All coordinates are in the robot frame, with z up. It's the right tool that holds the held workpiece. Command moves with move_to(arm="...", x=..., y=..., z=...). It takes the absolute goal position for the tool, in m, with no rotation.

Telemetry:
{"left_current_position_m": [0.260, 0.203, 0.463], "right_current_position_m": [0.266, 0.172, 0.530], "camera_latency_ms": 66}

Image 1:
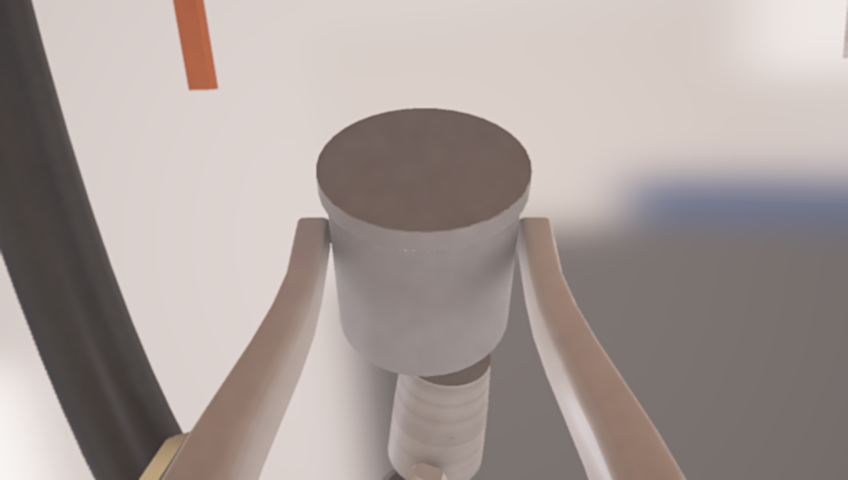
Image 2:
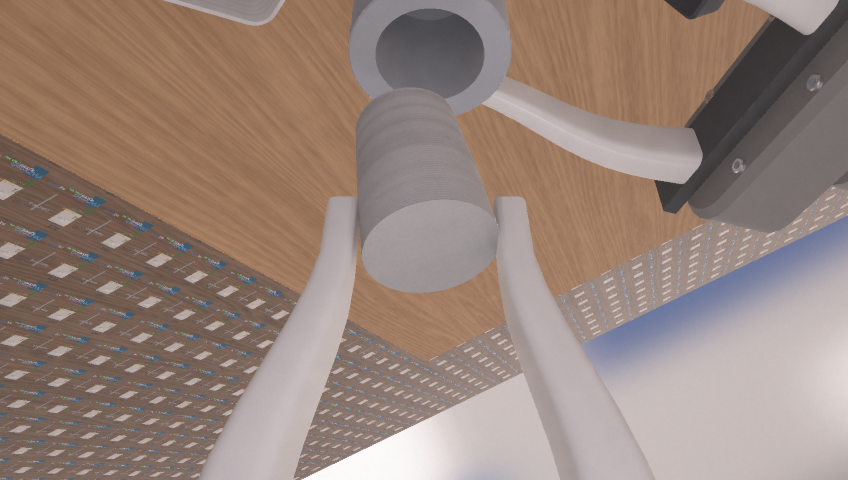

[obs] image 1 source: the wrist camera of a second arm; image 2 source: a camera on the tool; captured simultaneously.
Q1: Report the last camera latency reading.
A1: 66 ms
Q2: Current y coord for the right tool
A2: 0.172
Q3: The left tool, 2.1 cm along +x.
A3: move_to(arm="left", x=0.281, y=0.203, z=0.463)
